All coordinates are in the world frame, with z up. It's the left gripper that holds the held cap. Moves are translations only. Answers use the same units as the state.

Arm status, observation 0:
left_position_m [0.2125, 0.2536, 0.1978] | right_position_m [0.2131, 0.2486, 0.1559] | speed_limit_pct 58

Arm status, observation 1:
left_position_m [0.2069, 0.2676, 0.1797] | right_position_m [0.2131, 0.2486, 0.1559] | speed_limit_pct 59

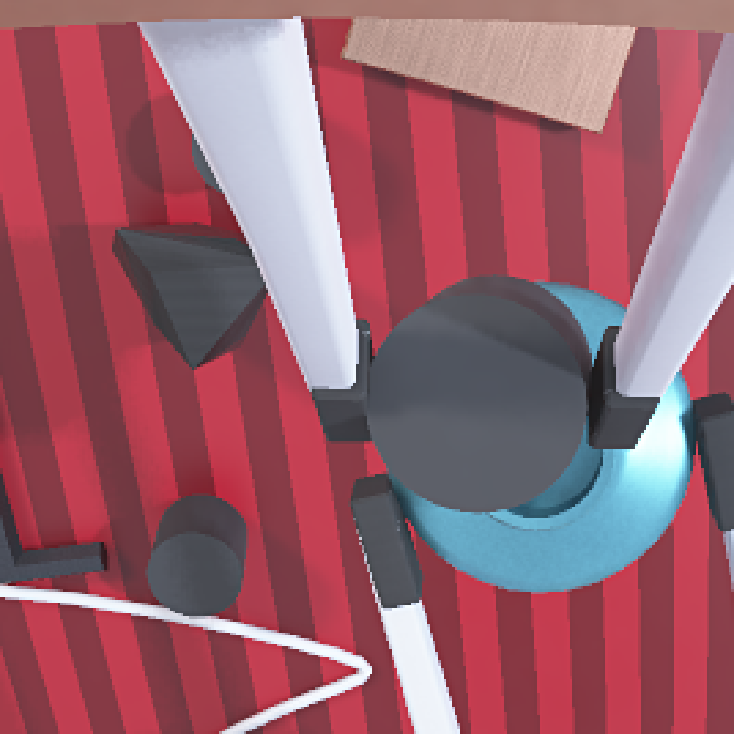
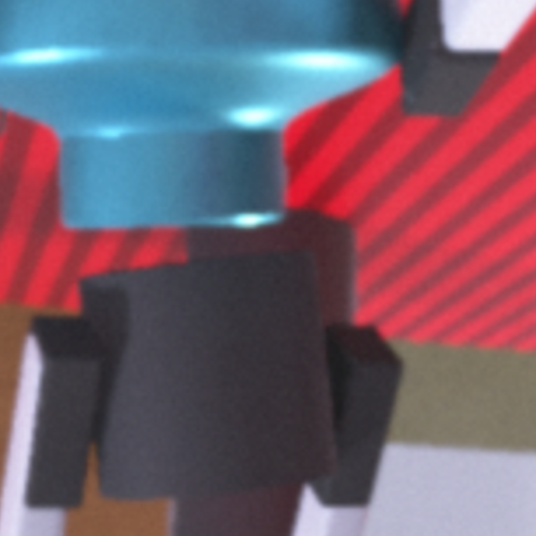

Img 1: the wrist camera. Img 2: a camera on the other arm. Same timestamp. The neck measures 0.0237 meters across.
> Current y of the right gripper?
0.2486

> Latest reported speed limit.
59%
